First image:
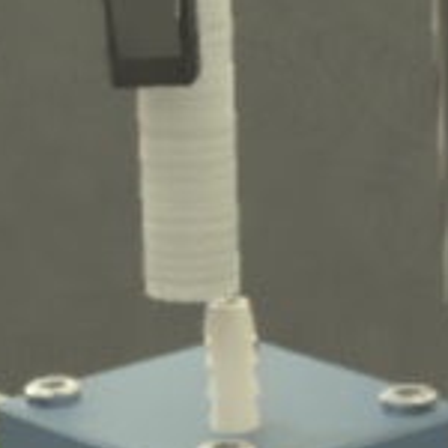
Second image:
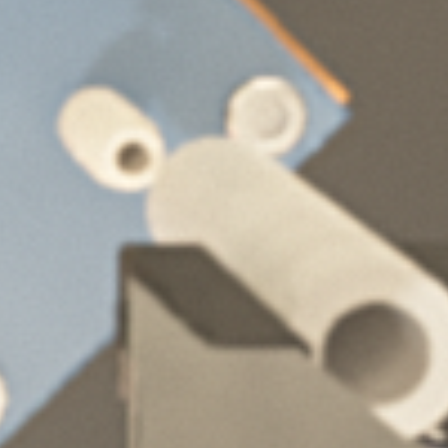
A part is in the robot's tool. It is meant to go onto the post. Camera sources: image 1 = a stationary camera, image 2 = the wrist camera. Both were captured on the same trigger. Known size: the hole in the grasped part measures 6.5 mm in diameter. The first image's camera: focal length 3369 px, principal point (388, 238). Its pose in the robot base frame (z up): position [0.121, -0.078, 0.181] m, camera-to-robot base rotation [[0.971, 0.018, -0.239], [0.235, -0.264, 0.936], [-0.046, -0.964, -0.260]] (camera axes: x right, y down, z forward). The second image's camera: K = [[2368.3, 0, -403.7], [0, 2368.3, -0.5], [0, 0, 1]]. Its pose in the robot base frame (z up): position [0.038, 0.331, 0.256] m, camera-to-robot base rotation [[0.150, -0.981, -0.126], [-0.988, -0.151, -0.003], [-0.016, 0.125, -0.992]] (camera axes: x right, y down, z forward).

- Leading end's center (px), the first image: (192, 292)
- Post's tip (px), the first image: (227, 302)
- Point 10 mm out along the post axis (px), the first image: (222, 220)
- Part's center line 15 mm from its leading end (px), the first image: (188, 165)
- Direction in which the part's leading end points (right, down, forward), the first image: [0.02, 0.97, 0.22]
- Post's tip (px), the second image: (133, 158)
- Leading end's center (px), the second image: (217, 205)
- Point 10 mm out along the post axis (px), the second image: (161, 184)
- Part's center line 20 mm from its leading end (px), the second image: (275, 260)
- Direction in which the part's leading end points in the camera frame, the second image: [0.06, -0.10, 0.99]
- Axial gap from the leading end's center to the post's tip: 0.0031 m
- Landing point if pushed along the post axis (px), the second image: (207, 197)
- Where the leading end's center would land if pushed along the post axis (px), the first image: (194, 317)
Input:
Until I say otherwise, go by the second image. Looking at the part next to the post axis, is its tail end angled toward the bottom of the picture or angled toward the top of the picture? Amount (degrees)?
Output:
1.3 degrees up
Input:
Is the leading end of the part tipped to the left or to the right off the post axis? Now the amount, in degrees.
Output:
2.4 degrees right
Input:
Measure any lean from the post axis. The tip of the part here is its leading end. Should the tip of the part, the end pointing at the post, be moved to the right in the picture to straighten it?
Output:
No
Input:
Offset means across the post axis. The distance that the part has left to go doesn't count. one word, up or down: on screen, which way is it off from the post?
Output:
down
